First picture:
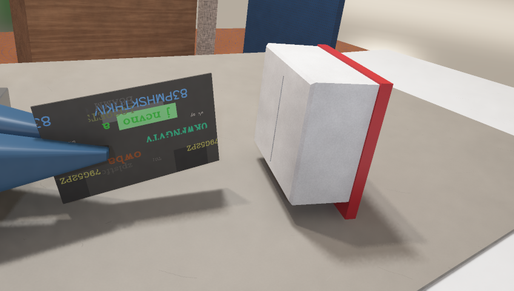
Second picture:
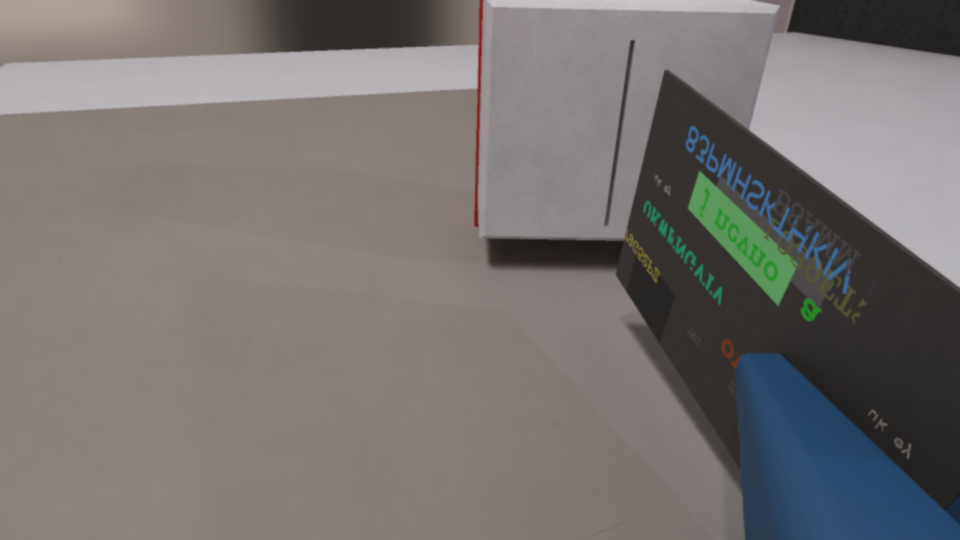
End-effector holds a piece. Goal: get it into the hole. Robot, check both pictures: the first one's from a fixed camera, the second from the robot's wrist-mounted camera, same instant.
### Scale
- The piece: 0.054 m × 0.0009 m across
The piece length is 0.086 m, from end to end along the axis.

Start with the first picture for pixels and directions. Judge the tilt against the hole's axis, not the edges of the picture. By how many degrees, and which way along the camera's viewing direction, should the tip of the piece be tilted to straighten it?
7° toward the camera
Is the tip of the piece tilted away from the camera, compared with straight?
Yes
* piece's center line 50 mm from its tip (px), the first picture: (124, 140)
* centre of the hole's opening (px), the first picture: (276, 121)
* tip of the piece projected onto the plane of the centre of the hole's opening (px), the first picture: (274, 119)
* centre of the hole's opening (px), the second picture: (618, 140)
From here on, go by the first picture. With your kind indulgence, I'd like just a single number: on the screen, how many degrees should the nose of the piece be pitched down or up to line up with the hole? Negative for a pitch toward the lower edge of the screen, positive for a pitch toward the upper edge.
-13°
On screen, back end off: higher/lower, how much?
Lower, 13°
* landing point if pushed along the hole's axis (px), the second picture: (607, 141)
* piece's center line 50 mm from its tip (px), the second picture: (762, 328)
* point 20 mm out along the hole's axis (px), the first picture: (243, 121)
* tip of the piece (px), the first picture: (215, 119)
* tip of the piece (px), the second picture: (638, 184)
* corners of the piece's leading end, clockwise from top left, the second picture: (662, 76), (666, 76), (619, 270), (616, 270)
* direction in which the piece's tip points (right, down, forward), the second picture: [-0.21, -0.61, 0.77]
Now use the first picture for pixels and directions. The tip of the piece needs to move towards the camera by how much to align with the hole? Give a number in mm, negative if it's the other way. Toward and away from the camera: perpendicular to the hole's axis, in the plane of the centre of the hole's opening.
3
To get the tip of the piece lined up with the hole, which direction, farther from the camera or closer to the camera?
closer
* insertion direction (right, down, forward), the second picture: [0.00, -0.48, 0.88]
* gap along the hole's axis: 35 mm
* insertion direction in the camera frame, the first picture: [0.96, -0.01, 0.29]
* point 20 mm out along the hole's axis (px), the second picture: (635, 163)
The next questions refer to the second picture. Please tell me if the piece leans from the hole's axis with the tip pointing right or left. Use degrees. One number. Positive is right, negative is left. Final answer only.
-12
